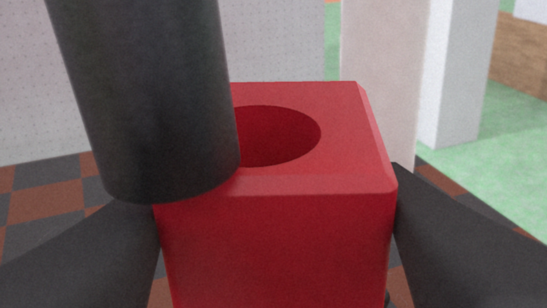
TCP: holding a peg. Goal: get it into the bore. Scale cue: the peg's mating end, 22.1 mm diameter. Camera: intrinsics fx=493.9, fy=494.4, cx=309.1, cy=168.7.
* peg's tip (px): (173, 166)
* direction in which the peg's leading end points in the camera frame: [0.06, 0.86, 0.51]
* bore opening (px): (254, 132)
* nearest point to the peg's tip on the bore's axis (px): (254, 128)
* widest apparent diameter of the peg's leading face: 141 px
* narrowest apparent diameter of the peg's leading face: 64 px
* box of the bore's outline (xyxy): [186, 105, 321, 167]
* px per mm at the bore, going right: 5.3

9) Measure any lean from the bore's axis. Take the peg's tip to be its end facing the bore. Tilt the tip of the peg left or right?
Left
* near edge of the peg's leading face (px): (171, 203)
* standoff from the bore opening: 0.8 mm
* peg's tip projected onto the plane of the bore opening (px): (173, 170)
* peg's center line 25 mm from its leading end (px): (137, 9)

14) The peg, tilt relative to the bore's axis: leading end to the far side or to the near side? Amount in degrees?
near side, 2°

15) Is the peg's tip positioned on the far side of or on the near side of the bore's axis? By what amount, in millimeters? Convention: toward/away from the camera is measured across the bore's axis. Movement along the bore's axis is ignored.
near side, 10.6 mm

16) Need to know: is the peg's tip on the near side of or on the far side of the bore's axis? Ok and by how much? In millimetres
near side, 10.6 mm
